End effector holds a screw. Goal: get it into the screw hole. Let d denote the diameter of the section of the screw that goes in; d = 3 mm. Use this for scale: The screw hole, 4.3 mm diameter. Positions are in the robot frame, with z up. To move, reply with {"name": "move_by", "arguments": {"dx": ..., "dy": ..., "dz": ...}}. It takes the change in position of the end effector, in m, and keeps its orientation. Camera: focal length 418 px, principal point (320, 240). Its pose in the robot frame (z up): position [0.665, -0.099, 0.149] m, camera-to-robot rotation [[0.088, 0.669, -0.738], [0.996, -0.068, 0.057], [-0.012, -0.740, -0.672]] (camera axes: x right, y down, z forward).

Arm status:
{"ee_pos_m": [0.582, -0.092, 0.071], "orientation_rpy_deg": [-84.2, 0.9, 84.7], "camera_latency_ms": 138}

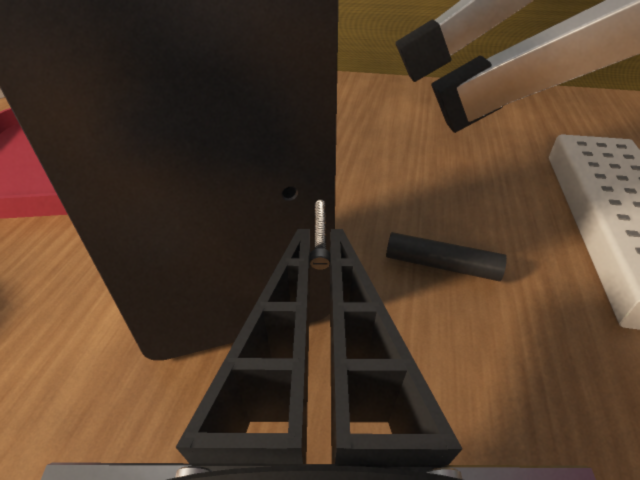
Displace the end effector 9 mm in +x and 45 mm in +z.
{"name": "move_by", "arguments": {"dx": 0.009, "dy": 0.000, "dz": 0.045}}
